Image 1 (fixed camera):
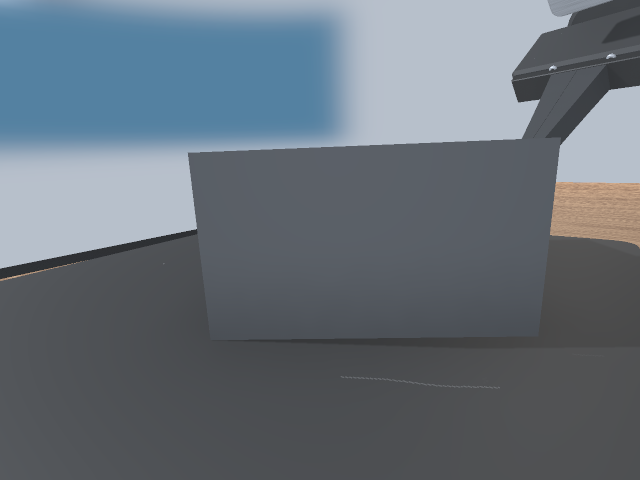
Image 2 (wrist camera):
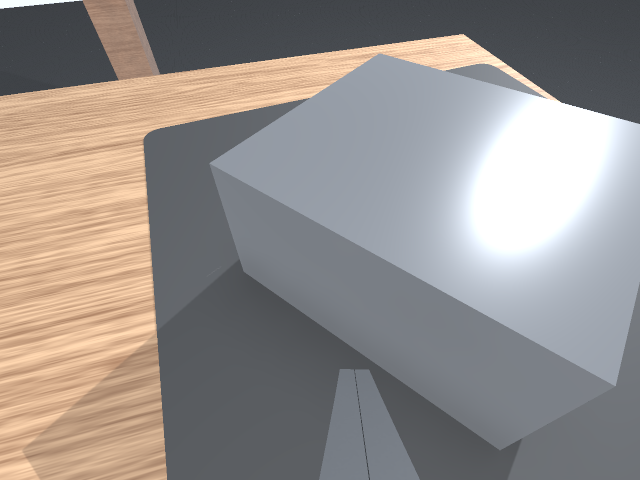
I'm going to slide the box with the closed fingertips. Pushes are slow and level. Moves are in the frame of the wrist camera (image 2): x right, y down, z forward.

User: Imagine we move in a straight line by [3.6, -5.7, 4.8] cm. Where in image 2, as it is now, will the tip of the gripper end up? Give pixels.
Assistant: [425, 211]

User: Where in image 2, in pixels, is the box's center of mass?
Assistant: [427, 212]

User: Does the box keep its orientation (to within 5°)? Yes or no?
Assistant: Yes

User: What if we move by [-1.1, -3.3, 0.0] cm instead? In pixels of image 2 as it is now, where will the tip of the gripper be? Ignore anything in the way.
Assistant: [315, 278]

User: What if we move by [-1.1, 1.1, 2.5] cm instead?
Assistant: [317, 392]

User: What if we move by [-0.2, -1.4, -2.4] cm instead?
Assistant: [353, 376]

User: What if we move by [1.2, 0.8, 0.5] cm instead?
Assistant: [389, 409]
